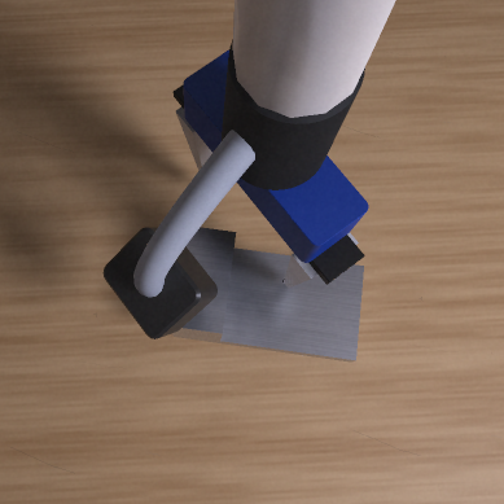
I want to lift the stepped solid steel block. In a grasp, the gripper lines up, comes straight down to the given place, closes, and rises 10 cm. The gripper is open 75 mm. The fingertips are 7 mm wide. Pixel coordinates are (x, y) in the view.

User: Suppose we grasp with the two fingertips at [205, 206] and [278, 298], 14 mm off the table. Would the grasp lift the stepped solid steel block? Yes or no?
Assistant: No
